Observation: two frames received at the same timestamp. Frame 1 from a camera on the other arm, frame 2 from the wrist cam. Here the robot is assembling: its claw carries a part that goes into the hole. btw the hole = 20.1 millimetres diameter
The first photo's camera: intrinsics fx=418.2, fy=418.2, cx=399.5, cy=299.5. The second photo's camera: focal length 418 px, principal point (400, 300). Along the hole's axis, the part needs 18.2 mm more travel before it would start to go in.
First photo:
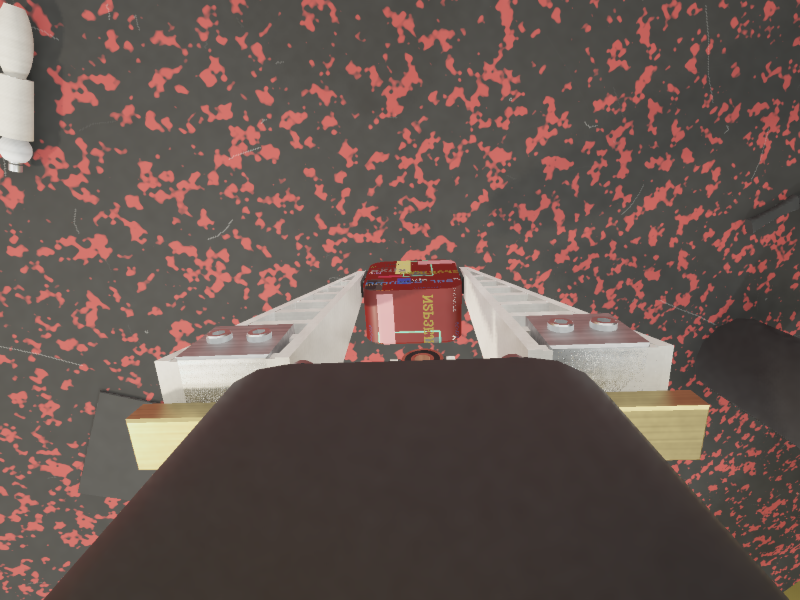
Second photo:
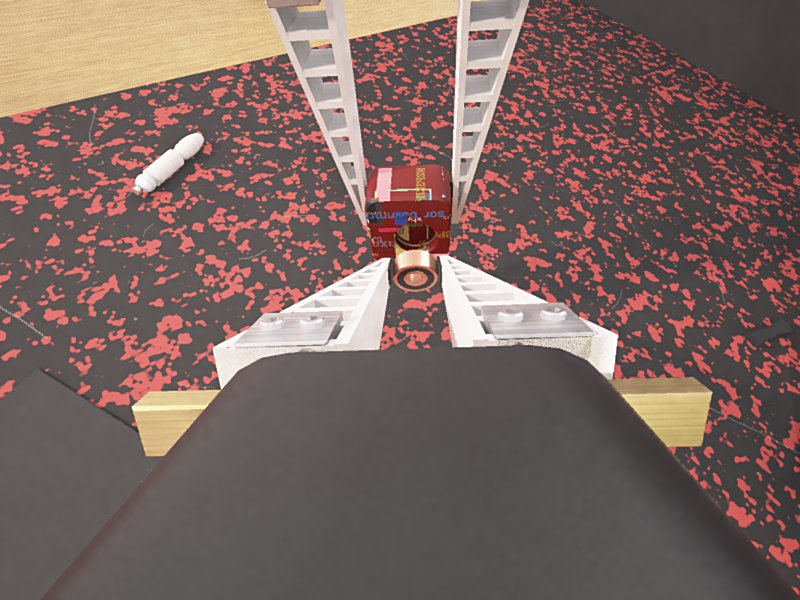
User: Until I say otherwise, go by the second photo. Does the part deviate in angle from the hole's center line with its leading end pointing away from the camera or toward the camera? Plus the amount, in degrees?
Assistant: toward, 2 deg
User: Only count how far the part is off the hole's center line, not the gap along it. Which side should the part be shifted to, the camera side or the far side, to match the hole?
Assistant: The far side, 3 mm.
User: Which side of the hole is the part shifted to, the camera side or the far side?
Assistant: The camera side, 3 mm.
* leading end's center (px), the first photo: (422, 358)
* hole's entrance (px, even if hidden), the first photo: (420, 319)
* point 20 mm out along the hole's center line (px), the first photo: (422, 359)
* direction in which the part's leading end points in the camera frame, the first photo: [-0.08, -0.92, -0.37]
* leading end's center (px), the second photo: (415, 264)
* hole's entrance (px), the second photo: (415, 239)
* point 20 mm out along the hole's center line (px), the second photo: (415, 271)
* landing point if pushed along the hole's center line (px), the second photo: (415, 235)
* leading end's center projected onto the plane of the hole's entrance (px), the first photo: (421, 322)
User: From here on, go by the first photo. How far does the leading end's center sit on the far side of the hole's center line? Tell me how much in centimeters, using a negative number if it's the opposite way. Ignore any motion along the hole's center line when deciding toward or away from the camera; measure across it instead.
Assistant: -0.3
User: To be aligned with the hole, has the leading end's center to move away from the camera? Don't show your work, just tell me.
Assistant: yes
